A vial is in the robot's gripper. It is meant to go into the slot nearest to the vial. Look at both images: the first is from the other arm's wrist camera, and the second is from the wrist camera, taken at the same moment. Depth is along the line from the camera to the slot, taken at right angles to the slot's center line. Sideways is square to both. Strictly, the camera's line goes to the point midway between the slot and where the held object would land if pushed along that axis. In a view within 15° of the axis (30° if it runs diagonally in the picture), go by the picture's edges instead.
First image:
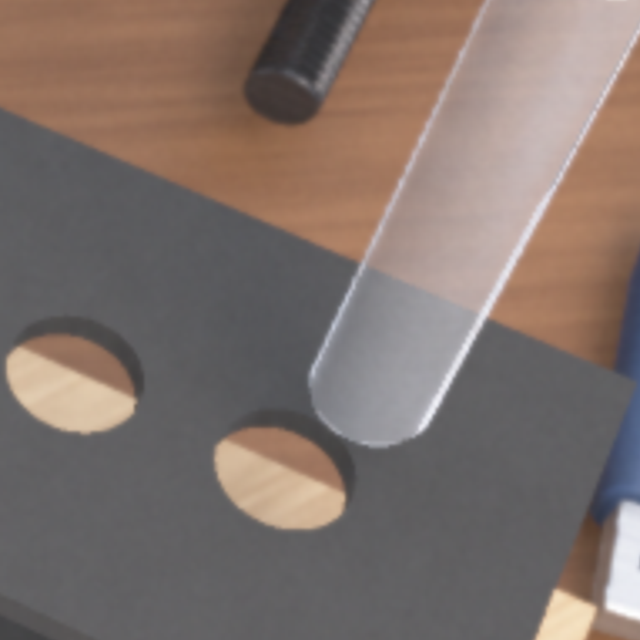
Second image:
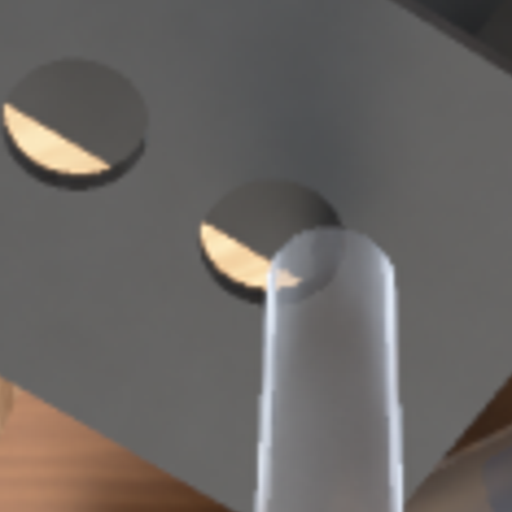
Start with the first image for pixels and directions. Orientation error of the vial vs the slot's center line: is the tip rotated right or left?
right
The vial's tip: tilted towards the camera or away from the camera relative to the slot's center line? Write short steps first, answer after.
Tip at (367, 400)
30 mm back along its center line: (505, 128)
If it were straight, that would be at (522, 152)
The difference has a component of 14.7 px away from the camera
At about 12.29 px/mm, that's 14.7 / 12.29 = 1.2 mm
Its rear end leans asin(1.2 / 30) = 2° that way, so its tip points towards the camera
=> towards
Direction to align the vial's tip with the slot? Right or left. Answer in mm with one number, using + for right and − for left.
-2.4
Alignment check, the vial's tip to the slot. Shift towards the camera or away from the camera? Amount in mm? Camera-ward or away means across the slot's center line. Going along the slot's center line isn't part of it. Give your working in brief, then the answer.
The first image: tip at (367, 400), slot at (285, 468)
The second image: tip at (330, 279), slot at (272, 243)
Let g be the gap along the axis, d the offset away from the first image's camera, and s the offset to the right in the first image
s ≈ 2.4 mm
In the first image it looks 7.0 mm out along the axis: 0.58 g + 0.82 d - 0.01 s = 7.0
In the second image it looks 2.5 mm out along the axis: 0.47 g - 0.68 d + 0.57 s = 2.5
Solving: g = 7.3 mm, d = 3.4 mm
=> 3.4 mm towards
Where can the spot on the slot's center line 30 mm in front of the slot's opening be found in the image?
(425, 236)
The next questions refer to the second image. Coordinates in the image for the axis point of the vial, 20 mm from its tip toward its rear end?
(330, 410)
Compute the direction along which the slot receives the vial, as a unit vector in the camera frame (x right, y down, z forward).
[-0.02, -0.44, 0.90]
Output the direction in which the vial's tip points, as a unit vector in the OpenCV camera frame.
[-0.01, -0.38, 0.93]
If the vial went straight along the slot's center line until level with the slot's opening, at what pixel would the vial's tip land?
(329, 230)
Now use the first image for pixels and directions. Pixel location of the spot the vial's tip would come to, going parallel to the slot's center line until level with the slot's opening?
(335, 452)
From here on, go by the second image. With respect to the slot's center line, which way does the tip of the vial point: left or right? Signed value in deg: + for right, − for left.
1
